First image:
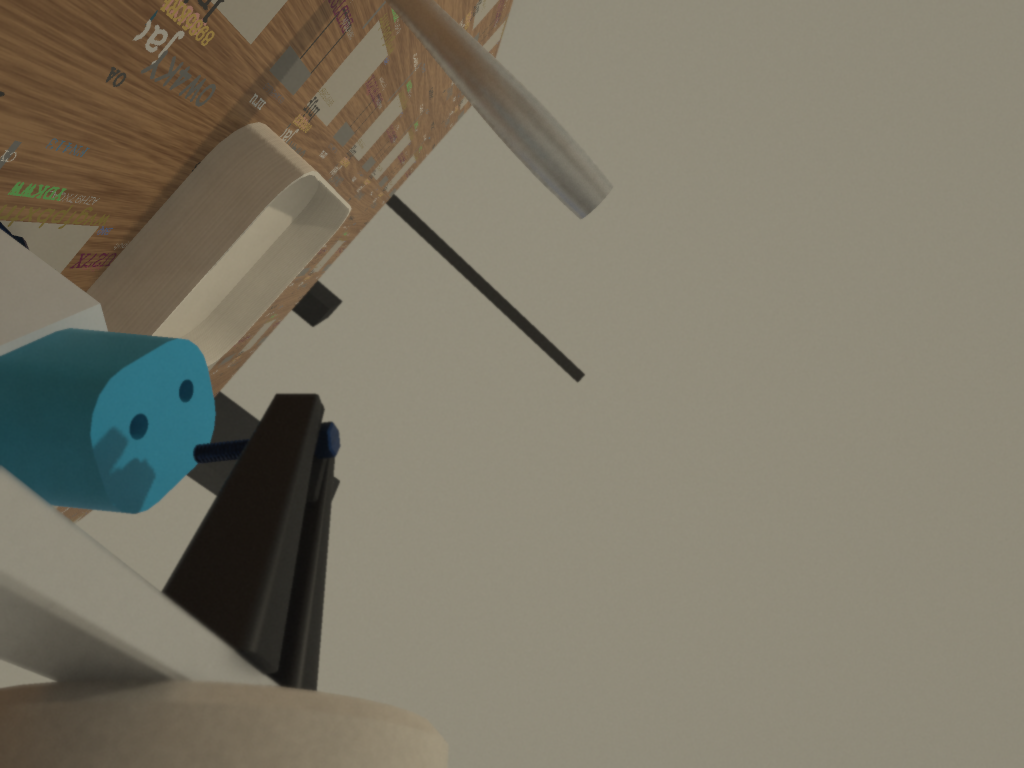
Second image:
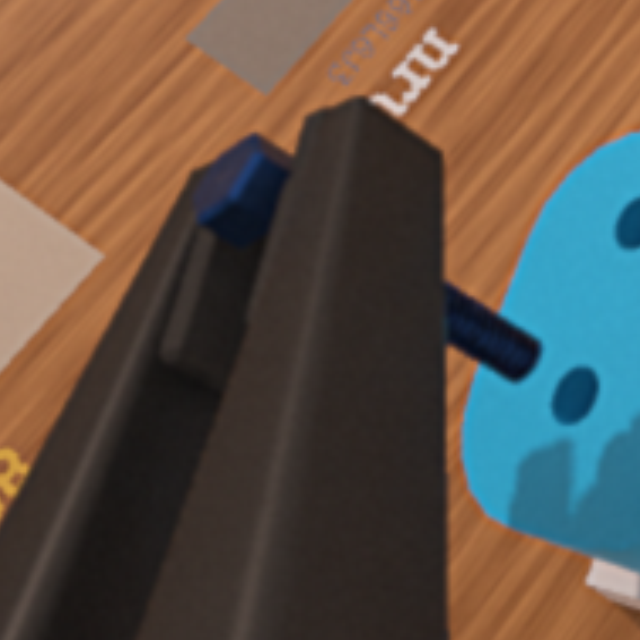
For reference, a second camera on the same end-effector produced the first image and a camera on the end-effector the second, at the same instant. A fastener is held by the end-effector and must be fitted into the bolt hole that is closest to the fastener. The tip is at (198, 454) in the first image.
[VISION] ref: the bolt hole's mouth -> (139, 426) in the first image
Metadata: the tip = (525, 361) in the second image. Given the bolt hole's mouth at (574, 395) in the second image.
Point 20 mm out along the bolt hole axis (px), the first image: (239, 436)
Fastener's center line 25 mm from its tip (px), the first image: (323, 440)
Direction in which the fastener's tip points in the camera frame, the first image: [-0.99, 0.11, -0.01]
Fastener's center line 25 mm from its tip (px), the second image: (252, 192)
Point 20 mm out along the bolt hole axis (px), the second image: (395, 313)
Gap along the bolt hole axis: 10.9 mm
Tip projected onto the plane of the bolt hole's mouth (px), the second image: (618, 404)
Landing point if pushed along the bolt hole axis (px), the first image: (144, 448)

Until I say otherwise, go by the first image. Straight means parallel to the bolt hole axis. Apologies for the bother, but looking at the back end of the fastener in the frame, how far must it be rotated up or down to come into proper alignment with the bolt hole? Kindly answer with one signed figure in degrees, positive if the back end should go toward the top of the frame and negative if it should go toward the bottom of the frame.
-12°

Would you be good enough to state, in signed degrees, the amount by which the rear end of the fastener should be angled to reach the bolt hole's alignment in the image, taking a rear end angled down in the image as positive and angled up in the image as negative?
+12°

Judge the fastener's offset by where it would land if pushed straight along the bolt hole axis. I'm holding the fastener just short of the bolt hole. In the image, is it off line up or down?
down

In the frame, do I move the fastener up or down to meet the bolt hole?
up

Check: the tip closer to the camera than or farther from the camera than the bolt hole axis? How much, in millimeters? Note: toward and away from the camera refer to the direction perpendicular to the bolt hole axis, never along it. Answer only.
Farther, 2.9 mm

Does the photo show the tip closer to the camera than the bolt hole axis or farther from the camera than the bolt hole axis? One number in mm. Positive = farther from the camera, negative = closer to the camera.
+2.9
